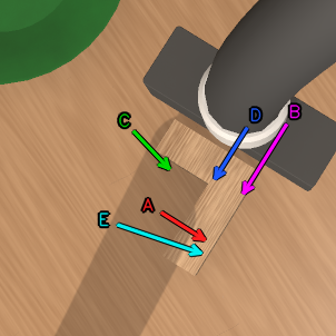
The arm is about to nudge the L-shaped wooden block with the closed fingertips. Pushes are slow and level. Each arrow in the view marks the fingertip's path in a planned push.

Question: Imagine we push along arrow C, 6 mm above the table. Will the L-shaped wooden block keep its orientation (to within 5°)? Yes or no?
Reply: Yes
